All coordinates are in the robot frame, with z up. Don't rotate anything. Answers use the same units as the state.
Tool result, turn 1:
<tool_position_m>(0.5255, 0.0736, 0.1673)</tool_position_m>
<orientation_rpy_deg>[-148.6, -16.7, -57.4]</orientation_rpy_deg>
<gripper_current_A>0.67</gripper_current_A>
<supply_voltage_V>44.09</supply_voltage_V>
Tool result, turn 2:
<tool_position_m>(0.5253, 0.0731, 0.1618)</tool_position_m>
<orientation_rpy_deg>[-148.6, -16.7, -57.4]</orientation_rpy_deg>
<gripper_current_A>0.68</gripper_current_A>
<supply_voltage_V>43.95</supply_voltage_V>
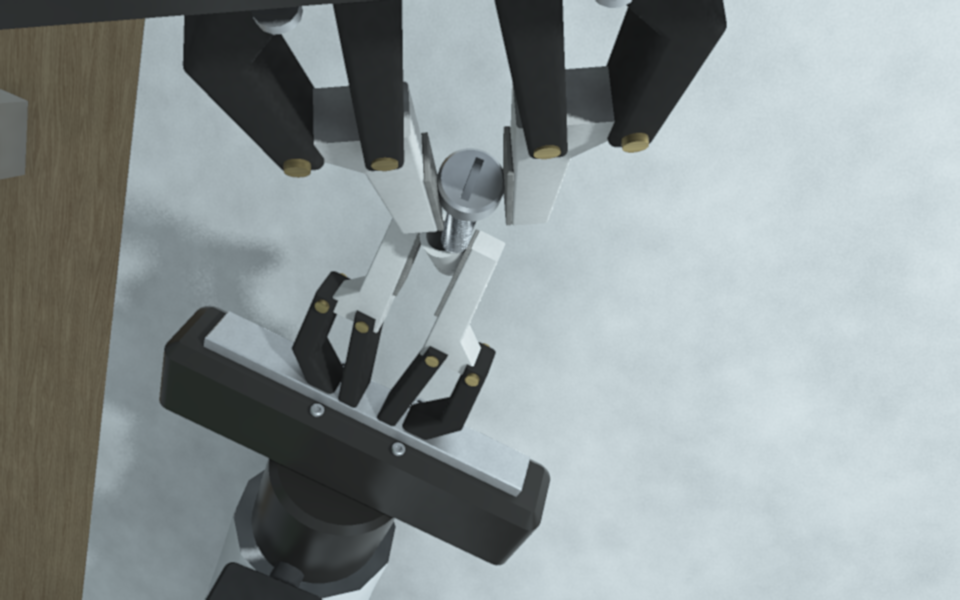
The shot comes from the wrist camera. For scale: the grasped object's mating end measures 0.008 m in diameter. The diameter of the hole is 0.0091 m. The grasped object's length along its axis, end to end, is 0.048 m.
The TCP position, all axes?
(0.5253, 0.0731, 0.1618)

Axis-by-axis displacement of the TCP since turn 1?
(-0.0002, -0.0005, -0.0055)

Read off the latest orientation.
[-148.6, -16.7, -57.4]
